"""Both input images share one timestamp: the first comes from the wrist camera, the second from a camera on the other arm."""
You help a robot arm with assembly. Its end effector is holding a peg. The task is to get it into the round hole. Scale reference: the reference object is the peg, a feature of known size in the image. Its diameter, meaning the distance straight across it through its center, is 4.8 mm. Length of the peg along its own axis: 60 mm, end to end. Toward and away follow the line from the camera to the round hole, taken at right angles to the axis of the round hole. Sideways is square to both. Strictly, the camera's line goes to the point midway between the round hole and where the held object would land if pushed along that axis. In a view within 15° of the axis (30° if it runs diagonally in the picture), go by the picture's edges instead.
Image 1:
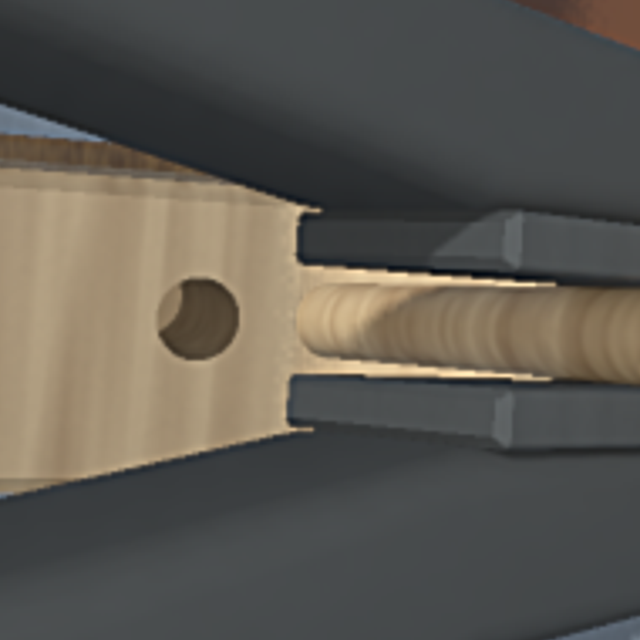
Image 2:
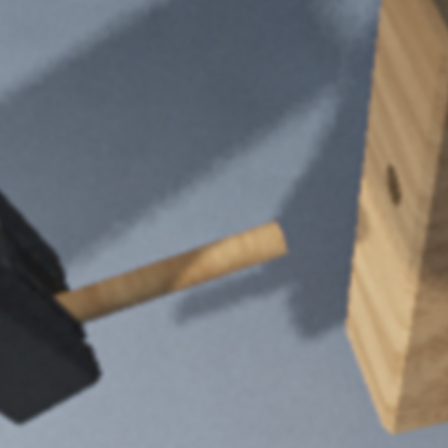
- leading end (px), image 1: x=331, y=320
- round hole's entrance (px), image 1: x=198, y=319
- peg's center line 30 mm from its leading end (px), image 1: x=582, y=333
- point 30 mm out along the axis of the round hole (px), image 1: x=339, y=375
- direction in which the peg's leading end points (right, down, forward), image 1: [-0.58, 0.00, 0.82]
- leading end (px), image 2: x=280, y=237
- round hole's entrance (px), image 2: x=393, y=185
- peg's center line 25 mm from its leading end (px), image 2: x=102, y=298
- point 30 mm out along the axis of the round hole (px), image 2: x=176, y=227
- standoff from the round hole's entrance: 16 mm
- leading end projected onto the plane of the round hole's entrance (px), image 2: x=395, y=214
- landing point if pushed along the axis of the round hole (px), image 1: x=256, y=295
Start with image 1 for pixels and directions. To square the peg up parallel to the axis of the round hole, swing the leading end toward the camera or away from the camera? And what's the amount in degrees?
away, 4 degrees
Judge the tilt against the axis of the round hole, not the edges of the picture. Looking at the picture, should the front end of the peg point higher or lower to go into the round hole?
higher
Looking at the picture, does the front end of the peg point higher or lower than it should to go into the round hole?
lower
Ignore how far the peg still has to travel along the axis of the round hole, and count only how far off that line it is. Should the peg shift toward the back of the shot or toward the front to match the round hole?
Toward the front
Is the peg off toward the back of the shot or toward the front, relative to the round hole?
Toward the back
